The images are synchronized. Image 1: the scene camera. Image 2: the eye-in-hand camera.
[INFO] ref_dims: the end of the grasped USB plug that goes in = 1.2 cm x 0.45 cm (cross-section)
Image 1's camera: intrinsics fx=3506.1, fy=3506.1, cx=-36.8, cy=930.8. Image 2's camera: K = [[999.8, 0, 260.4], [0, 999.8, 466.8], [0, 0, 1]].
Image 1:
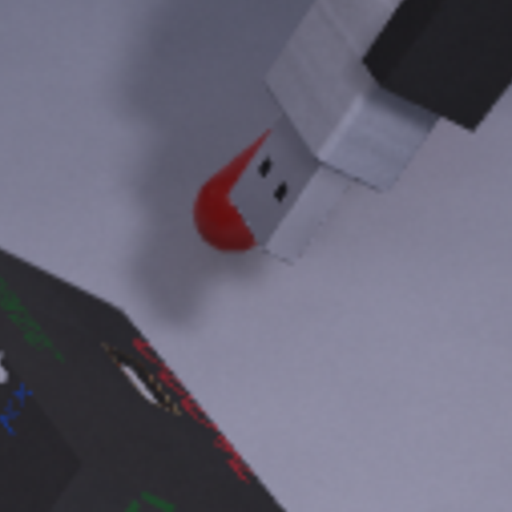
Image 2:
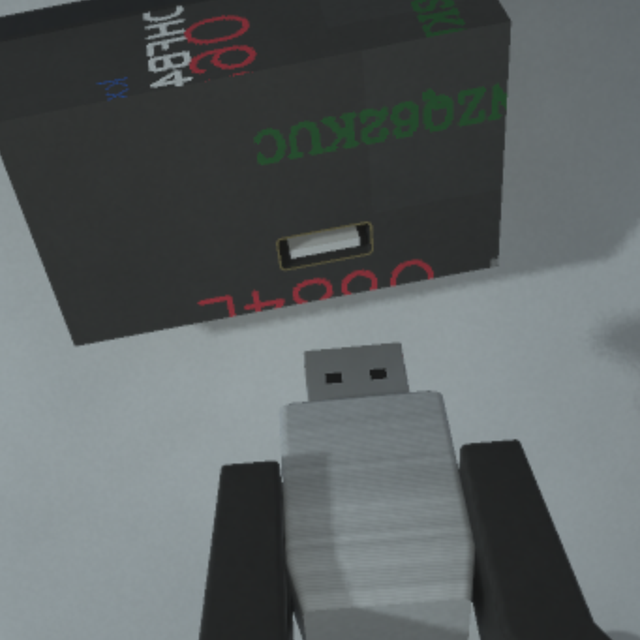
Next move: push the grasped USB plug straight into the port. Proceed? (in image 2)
Not yet. Tilt the grasped USB plug's back end 5 deg to the right and 4 deg away from the viewer, pivoting on its tip. Twist it 2 deg anticlockwise, as seen from its back end. Move the grasped USB plug 2 mm toward the viewer. Then guide it straight in.
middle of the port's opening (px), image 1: (141, 379)
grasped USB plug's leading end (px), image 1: (260, 230)
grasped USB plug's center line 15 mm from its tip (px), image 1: (338, 115)
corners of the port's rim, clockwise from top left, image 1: (102, 343), (136, 360), (179, 414), (145, 398)
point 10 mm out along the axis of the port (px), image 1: (192, 303)
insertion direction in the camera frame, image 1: [-0.54, 0.76, 0.36]
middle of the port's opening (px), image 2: (325, 246)
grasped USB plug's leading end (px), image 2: (352, 359)
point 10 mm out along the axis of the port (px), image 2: (337, 293)
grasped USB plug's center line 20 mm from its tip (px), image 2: (367, 477)
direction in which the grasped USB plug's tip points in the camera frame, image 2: [-0.02, -0.72, 0.69]
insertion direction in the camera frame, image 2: [-0.12, -0.75, 0.65]
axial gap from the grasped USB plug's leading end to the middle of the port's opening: 20 mm
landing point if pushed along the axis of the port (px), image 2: (325, 257)
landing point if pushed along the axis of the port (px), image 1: (154, 385)
